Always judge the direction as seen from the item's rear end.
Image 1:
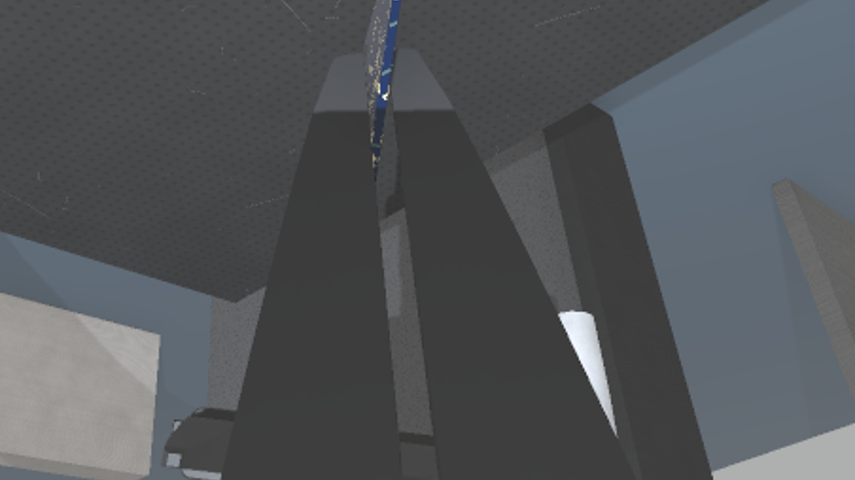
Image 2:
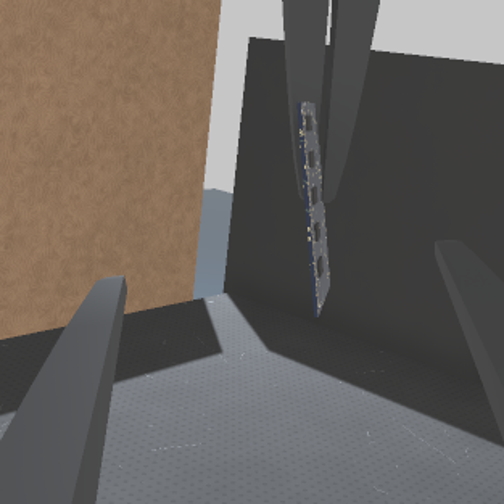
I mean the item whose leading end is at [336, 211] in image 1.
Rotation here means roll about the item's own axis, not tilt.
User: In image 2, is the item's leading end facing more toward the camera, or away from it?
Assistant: Toward
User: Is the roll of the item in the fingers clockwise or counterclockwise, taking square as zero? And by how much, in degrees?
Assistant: Clockwise, 11°
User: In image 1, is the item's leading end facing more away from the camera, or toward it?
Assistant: Away
